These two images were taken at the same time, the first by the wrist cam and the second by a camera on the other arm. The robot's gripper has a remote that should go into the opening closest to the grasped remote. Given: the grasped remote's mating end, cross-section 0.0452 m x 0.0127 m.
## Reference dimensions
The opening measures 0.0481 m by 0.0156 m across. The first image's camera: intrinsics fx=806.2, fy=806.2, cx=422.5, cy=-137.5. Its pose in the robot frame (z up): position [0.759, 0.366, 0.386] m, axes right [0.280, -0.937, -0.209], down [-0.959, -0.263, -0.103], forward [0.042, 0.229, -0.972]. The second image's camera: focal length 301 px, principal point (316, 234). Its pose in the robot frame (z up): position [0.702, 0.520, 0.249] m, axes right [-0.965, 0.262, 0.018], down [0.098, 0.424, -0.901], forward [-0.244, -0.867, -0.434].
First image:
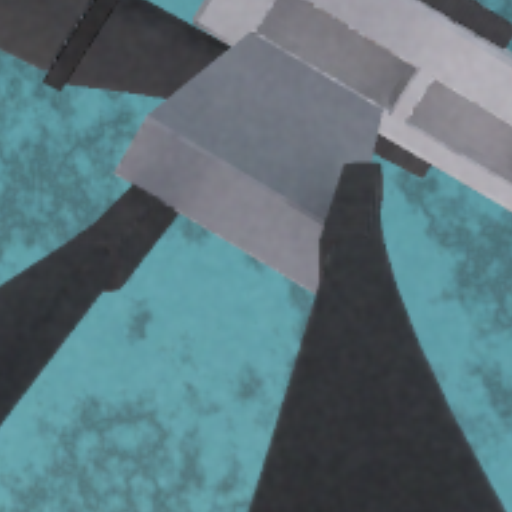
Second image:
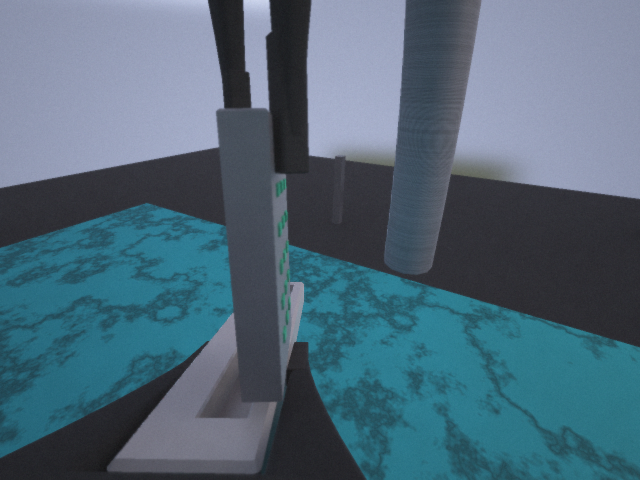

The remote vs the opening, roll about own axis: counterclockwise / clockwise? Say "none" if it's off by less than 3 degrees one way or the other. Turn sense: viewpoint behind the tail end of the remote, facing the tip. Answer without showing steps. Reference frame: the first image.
none

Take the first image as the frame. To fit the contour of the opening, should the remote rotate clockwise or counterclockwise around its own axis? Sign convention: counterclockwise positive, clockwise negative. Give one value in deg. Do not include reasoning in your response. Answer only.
-2

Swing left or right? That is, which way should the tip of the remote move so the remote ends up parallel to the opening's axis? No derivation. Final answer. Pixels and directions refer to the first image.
left

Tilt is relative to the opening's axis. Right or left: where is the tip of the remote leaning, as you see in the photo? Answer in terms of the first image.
right

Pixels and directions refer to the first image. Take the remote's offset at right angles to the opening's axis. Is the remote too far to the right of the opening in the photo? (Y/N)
N

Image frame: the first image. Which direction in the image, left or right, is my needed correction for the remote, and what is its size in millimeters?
Right, 8.1 mm

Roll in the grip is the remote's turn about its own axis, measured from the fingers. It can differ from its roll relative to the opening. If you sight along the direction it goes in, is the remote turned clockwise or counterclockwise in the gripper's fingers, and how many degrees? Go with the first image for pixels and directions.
Clockwise, 32 degrees

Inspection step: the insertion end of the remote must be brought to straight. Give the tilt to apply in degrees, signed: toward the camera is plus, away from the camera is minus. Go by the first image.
4°

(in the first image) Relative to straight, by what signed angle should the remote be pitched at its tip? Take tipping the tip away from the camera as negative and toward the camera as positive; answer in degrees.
+4°

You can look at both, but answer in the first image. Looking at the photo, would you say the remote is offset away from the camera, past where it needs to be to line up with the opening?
Yes

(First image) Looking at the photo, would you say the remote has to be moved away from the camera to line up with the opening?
No
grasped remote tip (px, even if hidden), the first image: (305, 89)
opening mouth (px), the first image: (337, 51)
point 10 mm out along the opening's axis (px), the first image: (336, 60)
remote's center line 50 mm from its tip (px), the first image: (271, 144)
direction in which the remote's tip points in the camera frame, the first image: [0.02, 0.02, 1.00]
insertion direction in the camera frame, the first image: [-0.09, -0.06, 0.99]
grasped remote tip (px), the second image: (271, 357)
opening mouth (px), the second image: (242, 373)
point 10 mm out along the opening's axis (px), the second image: (241, 349)
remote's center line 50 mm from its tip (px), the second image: (264, 230)
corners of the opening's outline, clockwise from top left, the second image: (239, 344), (272, 345), (246, 416), (198, 415)
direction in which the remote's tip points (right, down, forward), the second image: [0.01, 0.97, 0.24]
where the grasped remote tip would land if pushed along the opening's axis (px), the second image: (271, 378)
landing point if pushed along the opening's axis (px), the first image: (307, 79)

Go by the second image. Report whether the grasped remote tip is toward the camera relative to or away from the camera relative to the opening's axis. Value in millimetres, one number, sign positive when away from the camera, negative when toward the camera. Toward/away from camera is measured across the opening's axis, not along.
-5.7

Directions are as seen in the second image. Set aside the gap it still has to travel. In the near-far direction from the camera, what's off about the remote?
It's too near the camera.
